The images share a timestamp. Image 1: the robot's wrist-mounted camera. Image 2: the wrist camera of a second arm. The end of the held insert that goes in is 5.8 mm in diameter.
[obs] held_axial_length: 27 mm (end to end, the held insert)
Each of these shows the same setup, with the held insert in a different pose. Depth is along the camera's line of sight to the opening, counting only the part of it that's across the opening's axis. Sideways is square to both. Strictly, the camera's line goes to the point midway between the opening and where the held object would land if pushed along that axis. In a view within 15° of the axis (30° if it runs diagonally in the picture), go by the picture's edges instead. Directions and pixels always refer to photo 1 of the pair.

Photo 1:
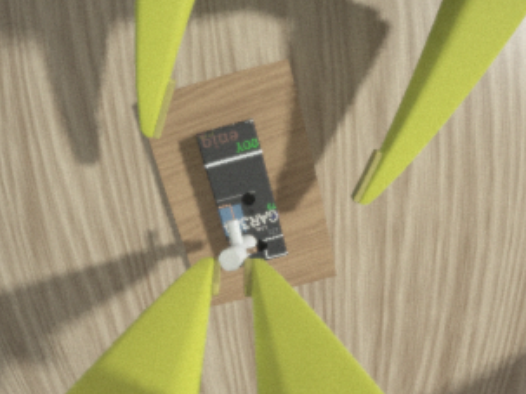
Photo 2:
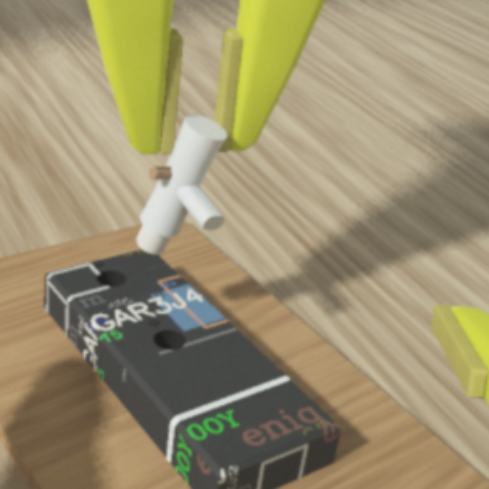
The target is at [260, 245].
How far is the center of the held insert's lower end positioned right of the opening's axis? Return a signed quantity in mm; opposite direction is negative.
-4.8
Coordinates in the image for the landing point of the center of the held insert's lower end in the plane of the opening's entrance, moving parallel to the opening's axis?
[248, 232]
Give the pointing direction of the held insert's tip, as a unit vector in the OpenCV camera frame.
[0.29, -0.22, 0.93]

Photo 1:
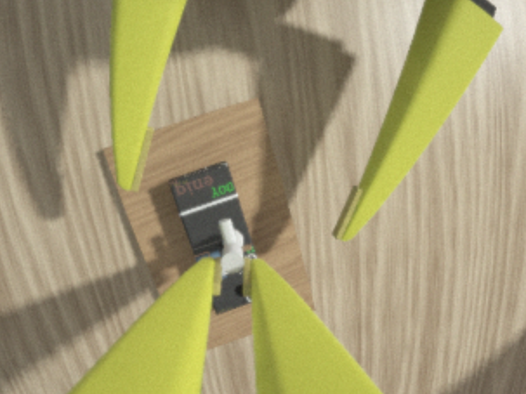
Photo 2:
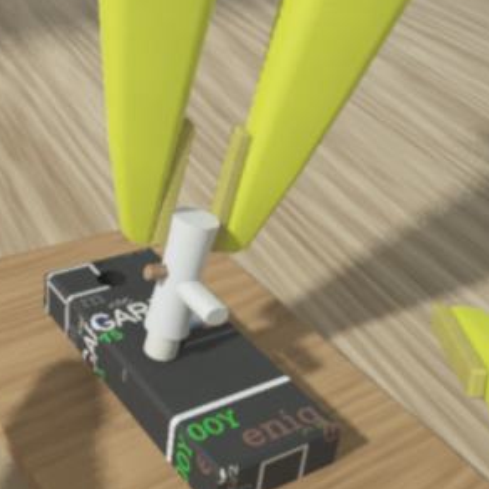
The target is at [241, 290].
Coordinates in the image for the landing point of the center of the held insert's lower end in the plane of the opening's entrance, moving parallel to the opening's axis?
[233, 235]
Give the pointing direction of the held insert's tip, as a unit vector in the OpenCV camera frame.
[0.01, -0.34, 0.94]

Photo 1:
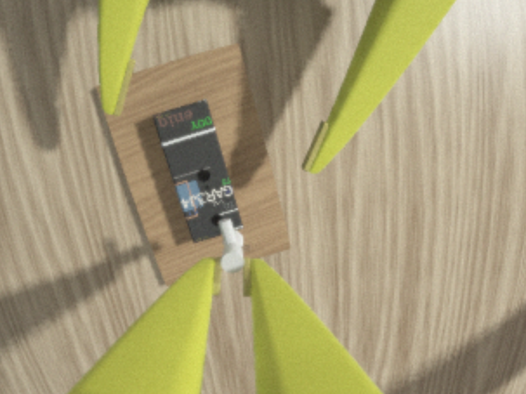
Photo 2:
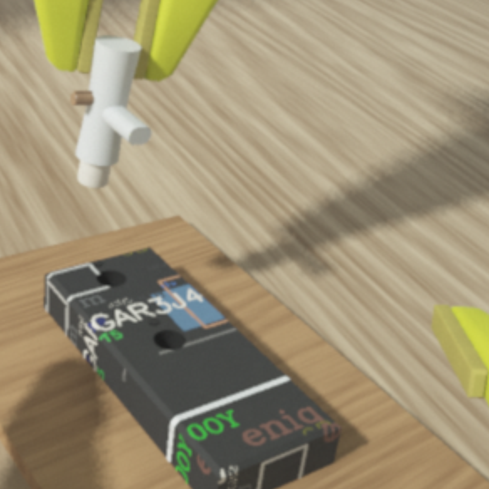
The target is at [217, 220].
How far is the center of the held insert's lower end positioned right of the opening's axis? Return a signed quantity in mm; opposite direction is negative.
4.6
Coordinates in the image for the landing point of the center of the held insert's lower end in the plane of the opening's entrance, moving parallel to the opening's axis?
[227, 219]
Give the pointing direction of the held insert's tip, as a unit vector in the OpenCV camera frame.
[0.01, -0.34, 0.94]

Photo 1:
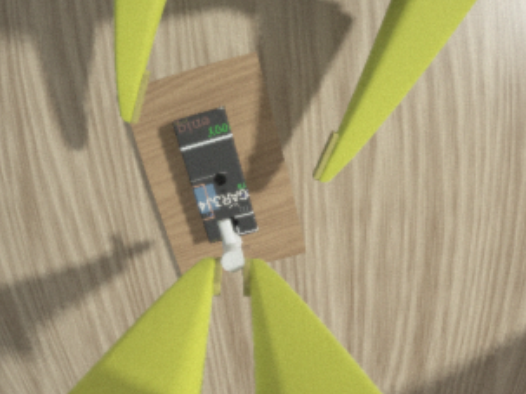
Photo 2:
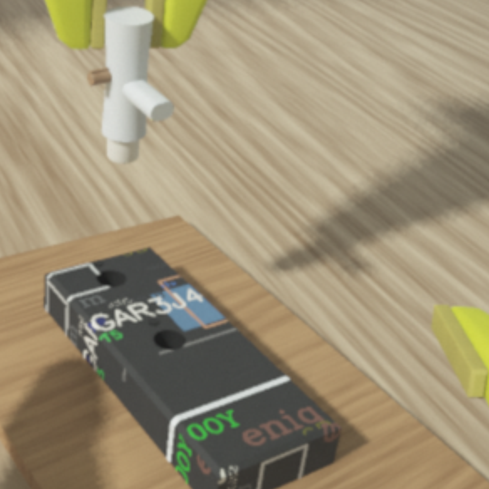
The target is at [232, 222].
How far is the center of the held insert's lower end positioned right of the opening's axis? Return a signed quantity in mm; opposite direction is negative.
-0.2
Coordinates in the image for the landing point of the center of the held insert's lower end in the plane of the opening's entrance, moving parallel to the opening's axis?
[232, 216]
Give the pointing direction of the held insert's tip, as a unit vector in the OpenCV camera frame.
[-0.02, -0.28, 0.96]
